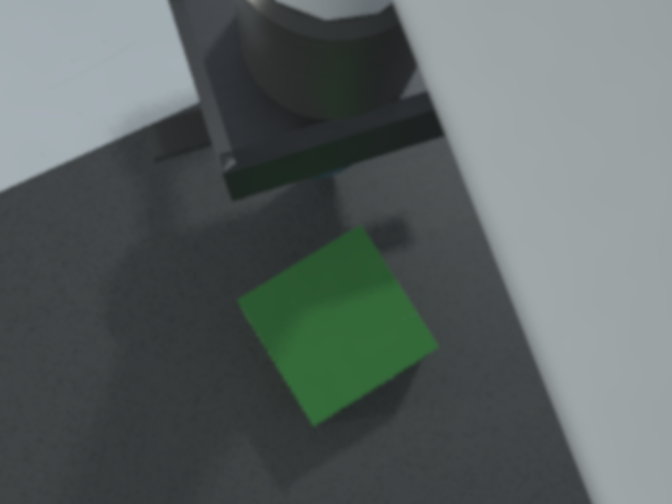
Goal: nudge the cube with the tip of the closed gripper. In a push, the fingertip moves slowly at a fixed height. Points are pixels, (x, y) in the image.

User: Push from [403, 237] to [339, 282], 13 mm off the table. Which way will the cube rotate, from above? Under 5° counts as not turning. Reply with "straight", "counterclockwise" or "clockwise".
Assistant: counterclockwise

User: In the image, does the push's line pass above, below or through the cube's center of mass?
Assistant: Above it

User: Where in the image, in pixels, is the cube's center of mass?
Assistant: [336, 331]

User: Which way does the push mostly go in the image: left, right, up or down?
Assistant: left
